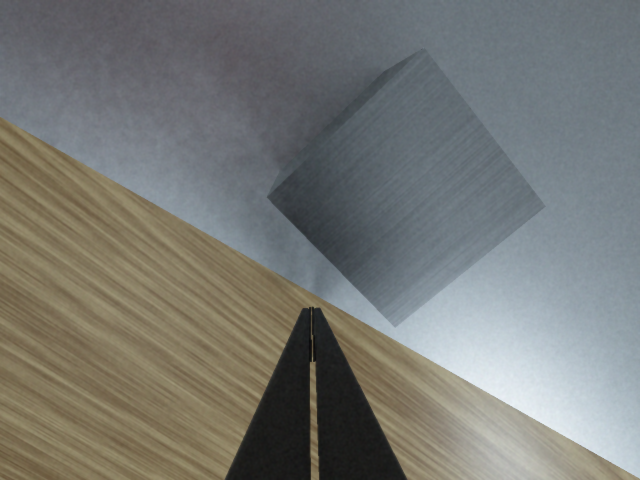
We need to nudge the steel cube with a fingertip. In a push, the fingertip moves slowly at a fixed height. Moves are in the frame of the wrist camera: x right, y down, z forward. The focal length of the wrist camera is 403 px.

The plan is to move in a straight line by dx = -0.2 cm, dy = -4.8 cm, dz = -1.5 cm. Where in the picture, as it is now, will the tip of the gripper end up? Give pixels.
(304, 175)

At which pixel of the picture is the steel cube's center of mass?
(388, 185)

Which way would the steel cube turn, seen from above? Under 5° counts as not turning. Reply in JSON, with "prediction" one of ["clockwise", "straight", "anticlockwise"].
{"prediction": "clockwise"}

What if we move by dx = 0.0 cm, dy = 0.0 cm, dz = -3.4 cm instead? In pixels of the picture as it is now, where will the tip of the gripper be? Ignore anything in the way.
(308, 341)

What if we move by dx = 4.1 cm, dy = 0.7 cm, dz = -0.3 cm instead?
(429, 338)
